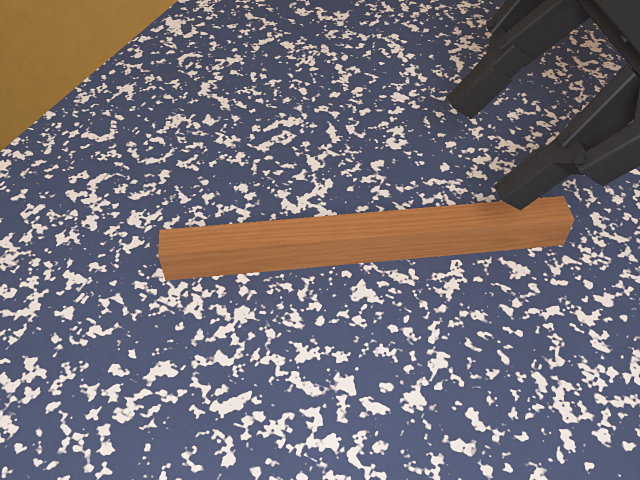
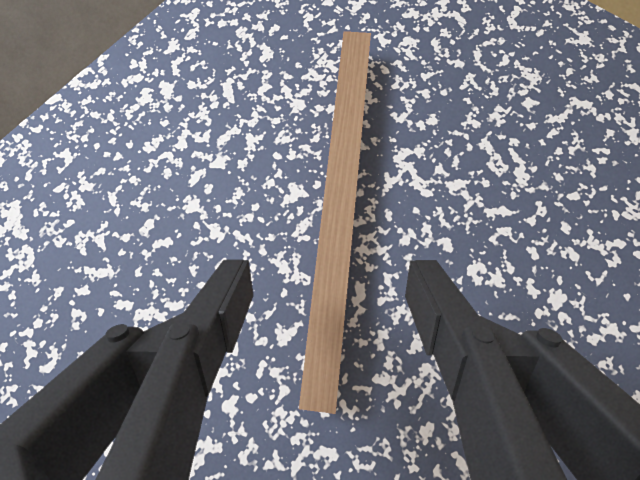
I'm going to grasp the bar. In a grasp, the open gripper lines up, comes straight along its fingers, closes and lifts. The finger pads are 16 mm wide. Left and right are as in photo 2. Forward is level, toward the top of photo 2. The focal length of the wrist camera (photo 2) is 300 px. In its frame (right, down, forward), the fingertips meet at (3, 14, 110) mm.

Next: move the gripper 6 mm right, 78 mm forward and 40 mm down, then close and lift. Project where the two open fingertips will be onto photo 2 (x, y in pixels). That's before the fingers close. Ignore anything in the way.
(287, 145) and (390, 144)

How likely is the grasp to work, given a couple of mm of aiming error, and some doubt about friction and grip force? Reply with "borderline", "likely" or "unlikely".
unlikely
